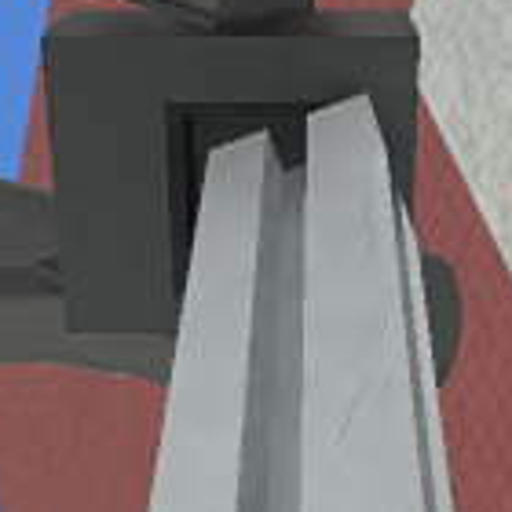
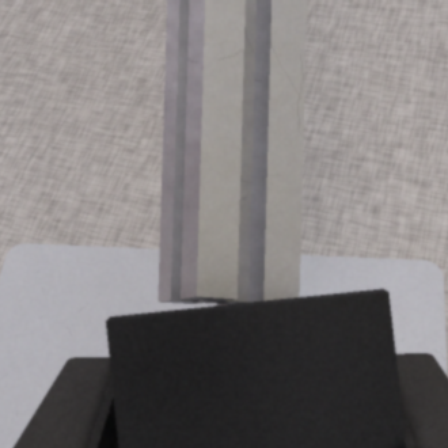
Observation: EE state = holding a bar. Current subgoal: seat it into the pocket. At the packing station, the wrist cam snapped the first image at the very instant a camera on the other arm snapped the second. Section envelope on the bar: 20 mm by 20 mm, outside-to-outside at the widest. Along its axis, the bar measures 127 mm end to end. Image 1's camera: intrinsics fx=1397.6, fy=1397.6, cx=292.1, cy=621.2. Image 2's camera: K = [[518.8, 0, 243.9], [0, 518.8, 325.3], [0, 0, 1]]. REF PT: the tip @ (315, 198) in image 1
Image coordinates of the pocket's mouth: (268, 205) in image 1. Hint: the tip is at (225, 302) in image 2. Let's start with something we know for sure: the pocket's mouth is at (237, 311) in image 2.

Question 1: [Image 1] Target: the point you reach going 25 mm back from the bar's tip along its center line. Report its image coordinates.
(315, 287)
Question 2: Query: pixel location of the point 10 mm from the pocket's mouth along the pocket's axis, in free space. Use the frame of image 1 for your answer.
(266, 227)
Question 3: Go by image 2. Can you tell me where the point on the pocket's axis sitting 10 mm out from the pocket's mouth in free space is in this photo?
(231, 256)
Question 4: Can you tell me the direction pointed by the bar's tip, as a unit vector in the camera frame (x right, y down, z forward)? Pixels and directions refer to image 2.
[-0.03, 1.00, -0.02]
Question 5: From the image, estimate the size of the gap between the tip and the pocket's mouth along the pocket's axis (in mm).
2.2
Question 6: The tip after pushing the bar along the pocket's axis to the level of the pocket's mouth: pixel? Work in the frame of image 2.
(226, 314)
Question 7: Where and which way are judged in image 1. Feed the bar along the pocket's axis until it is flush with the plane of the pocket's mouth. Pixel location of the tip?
(315, 194)
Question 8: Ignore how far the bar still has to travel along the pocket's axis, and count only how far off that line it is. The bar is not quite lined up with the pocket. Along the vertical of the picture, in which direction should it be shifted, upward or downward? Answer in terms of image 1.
Downward
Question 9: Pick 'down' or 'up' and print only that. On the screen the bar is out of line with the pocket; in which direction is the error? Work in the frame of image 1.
up
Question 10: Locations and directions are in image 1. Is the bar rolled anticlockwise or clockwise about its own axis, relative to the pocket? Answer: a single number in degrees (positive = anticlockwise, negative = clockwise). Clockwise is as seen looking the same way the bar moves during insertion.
20
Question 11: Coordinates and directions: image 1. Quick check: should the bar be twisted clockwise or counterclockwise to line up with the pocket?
clockwise
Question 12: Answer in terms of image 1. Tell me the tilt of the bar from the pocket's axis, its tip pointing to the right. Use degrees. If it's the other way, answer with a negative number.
0
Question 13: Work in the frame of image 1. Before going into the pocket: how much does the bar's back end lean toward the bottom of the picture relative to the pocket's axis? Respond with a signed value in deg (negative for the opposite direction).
8
